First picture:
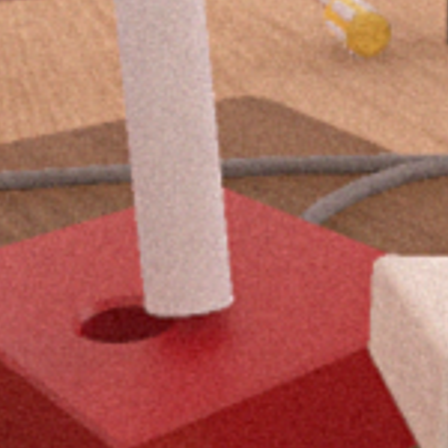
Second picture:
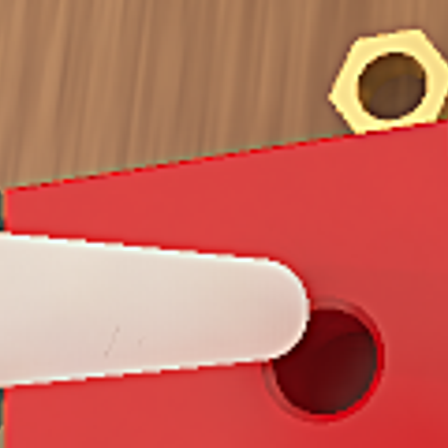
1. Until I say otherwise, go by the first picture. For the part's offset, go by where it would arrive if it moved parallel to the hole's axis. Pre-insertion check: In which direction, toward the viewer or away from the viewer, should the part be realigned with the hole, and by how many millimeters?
Away from the viewer, 3 mm

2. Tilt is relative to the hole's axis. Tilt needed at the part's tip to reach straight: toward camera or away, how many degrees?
Away, 13°

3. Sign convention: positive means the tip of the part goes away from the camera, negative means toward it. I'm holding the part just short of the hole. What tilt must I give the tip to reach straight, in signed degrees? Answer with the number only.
13

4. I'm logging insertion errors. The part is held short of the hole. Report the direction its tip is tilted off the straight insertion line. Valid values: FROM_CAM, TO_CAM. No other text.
TO_CAM

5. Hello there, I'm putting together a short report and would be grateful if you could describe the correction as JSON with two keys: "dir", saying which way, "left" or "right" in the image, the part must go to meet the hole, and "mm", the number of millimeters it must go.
{"dir": "left", "mm": 11}
